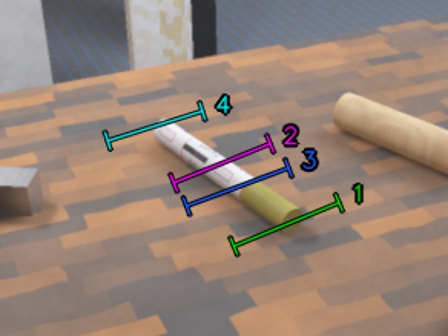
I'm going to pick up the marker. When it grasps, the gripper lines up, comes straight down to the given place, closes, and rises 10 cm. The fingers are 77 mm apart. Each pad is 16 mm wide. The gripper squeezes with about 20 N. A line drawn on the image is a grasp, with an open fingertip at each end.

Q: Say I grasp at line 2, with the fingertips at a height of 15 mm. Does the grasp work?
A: No.
